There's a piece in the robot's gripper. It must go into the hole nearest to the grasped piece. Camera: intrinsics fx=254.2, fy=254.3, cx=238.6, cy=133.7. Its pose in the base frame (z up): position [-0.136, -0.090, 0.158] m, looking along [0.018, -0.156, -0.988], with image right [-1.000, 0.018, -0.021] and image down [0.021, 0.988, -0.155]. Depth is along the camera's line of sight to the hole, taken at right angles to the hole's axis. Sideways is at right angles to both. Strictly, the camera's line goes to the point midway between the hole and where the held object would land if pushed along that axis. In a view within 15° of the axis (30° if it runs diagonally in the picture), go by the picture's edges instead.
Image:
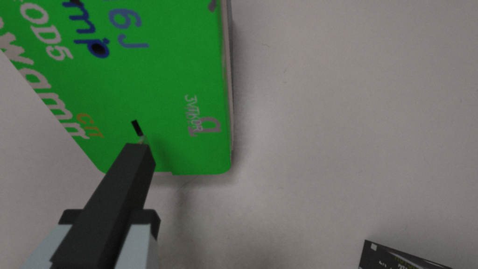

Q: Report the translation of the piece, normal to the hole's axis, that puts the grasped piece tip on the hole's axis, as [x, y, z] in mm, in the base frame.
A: [5.4, -0.2, 0.4]

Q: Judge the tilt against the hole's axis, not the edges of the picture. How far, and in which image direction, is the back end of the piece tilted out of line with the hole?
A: 5.9° to the left

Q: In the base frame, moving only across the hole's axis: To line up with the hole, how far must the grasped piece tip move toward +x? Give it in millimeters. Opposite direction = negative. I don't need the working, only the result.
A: 5

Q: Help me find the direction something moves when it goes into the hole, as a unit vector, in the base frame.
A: [0.00, -0.85, -0.53]

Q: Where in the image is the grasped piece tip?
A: (146, 143)

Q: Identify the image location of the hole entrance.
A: (137, 129)

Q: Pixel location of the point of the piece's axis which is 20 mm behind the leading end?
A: (127, 187)

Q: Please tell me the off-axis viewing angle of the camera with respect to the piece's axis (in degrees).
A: 53.7

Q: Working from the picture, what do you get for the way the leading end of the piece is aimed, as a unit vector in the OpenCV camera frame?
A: [0.09, -0.72, 0.69]

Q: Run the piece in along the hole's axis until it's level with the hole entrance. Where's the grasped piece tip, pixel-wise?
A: (150, 129)

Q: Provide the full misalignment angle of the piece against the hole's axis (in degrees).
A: 5.9

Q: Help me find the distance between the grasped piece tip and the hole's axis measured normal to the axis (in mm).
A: 5
